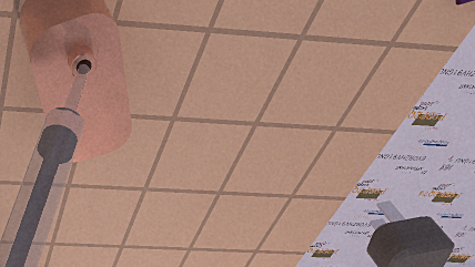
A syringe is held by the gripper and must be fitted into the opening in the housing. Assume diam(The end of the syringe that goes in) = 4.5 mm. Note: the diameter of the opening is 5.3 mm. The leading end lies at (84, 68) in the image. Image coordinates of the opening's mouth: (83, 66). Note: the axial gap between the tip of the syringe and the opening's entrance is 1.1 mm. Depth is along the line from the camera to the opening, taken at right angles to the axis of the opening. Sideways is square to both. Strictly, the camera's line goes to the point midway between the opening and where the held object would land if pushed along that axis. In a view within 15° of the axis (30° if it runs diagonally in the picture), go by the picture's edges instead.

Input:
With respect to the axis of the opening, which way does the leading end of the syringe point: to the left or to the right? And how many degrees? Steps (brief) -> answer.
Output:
Leading end at (84, 68)
50 mm back along its center line: (43, 184)
If it were straight, that would be at (115, 151)
The difference has a component of 80.6 px to the left
At about 3.42 px/mm, that's 80.6 / 3.42 = 23.6 mm
Its rear end leans asin(23.6 / 50) = 28° that way, so its leading end points to the right
Answer: right, 28°
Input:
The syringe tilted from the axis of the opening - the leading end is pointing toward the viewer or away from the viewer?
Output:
toward
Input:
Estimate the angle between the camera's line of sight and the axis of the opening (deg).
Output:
29°
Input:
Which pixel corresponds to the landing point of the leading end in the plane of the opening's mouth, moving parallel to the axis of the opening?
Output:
(83, 67)
